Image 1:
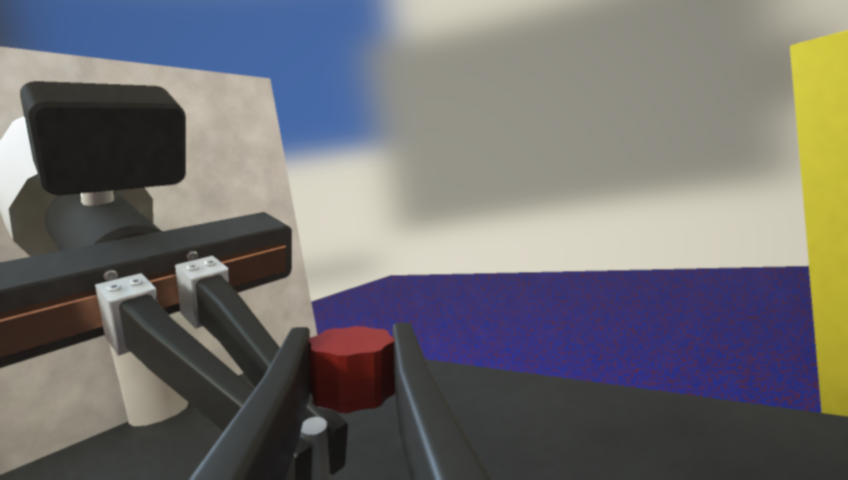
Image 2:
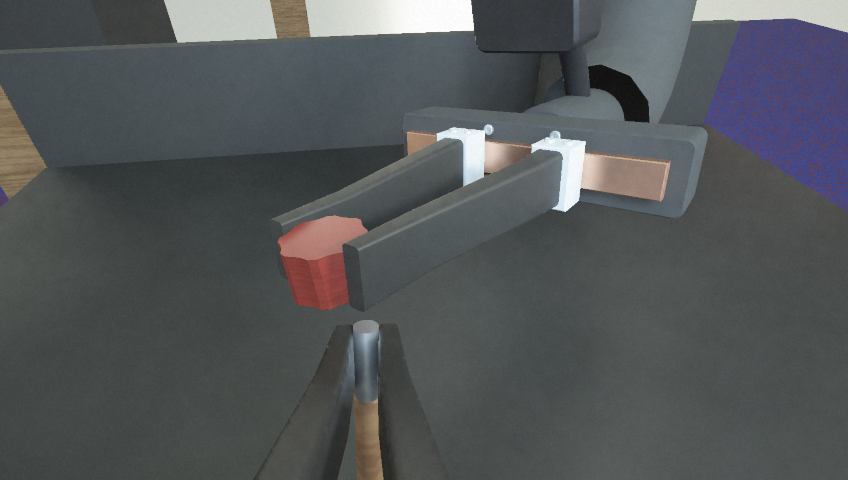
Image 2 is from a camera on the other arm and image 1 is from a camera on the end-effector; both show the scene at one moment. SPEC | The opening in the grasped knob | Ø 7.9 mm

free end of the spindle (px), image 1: [313, 425]
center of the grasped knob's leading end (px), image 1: [352, 392]
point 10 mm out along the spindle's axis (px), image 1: [311, 397]
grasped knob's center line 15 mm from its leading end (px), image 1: [351, 344]
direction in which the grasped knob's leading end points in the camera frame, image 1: [0.00, 0.99, 0.12]
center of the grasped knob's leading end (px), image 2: [334, 283]
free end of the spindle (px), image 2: [365, 326]
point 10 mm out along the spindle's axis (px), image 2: [365, 296]
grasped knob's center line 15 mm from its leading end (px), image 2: [323, 240]
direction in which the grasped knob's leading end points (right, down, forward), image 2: [0.10, 0.87, 0.49]
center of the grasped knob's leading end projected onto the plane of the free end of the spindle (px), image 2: [335, 314]
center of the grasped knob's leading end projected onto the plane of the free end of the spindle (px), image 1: [354, 421]
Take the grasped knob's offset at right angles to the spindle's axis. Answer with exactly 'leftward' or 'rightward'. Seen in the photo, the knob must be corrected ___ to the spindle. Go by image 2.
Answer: rightward
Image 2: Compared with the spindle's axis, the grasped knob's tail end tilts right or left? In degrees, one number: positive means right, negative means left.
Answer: -8
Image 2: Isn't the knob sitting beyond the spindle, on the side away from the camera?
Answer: Yes
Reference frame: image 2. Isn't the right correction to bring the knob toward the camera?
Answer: Yes
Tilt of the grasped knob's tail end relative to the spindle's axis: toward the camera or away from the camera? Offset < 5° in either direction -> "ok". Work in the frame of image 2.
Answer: toward
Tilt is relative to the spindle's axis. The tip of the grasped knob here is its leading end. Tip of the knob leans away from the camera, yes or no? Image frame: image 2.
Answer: Yes
